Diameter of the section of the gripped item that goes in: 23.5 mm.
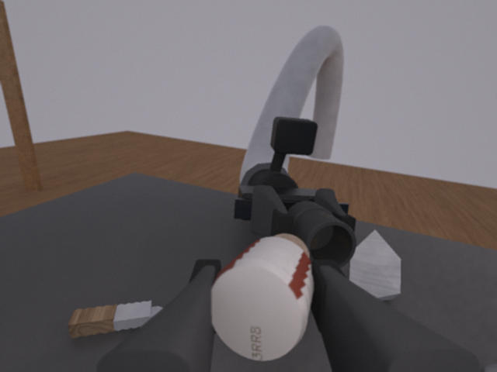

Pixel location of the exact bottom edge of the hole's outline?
[330, 267]

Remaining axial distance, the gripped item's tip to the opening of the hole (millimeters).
9.3 mm

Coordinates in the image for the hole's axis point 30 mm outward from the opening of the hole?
[360, 271]

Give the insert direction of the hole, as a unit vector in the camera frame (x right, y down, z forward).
[-0.11, -0.17, 0.98]

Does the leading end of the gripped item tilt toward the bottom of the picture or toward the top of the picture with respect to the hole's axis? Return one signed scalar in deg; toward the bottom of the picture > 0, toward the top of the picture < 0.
5

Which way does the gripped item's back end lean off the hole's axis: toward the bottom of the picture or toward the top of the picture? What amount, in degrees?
5° up

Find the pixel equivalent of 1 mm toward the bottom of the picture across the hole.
1.7

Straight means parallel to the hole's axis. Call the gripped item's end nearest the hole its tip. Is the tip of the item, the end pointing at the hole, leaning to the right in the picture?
Yes

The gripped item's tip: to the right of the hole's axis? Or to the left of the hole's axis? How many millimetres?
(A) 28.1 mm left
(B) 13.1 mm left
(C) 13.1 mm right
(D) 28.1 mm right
A

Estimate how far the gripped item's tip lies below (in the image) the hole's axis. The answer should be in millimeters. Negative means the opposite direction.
0.2

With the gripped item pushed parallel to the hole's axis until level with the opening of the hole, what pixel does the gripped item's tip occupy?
[282, 248]

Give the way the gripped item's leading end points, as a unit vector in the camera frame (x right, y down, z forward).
[0.32, -0.07, 0.95]

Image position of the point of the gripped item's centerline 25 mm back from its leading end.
[275, 274]

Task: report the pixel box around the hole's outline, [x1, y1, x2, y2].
[310, 225, 352, 266]
